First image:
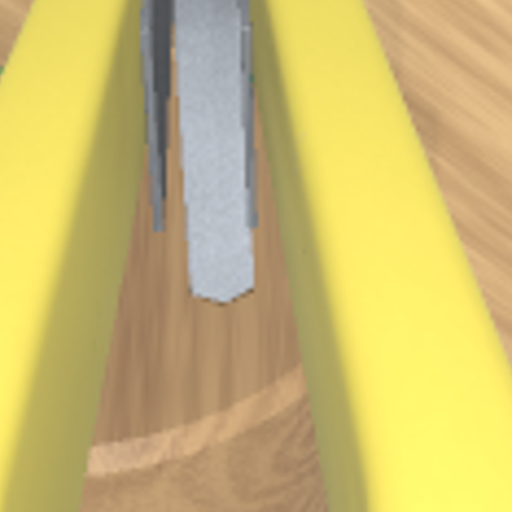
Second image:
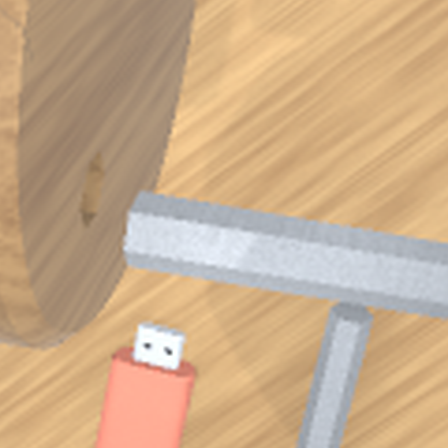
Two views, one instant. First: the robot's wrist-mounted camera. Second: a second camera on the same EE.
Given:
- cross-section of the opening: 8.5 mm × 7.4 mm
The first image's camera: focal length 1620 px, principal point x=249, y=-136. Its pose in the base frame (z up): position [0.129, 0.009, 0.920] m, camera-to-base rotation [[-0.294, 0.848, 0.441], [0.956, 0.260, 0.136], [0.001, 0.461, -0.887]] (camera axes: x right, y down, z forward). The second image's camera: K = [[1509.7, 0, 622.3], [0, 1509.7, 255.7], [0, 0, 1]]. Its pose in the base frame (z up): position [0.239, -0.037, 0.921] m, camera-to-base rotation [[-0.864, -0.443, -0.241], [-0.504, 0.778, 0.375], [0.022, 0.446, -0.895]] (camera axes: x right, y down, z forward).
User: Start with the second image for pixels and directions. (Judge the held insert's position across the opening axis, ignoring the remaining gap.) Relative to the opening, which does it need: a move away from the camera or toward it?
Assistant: away
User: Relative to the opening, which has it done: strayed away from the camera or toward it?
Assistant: toward
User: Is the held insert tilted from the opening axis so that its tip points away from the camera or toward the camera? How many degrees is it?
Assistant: 0 degrees
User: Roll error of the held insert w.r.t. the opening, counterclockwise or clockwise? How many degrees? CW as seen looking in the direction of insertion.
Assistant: Counterclockwise, 8 degrees
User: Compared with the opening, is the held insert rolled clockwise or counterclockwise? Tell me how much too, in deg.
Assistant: Counterclockwise, 8 degrees
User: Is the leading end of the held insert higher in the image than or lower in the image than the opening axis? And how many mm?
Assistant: Lower, 3 mm
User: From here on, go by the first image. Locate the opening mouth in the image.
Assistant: x=221, y=280
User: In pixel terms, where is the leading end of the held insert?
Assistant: x=221, y=278
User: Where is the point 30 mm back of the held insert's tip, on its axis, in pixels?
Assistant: x=209, y=50
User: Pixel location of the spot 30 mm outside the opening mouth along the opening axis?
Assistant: x=210, y=63
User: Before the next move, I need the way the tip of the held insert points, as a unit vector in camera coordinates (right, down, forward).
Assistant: [0.03, 0.89, 0.46]
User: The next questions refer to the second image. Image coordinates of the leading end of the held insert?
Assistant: x=134, y=228
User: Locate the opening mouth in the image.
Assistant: x=92, y=190
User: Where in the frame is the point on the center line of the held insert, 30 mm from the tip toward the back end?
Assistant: x=430, y=278
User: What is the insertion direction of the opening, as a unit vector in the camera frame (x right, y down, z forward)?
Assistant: [-0.98, -0.17, -0.11]
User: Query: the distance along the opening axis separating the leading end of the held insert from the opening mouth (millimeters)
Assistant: 6 mm
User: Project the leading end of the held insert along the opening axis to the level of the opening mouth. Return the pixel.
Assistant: x=73, y=218
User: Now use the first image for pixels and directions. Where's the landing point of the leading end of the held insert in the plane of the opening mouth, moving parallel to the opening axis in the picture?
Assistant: x=223, y=319
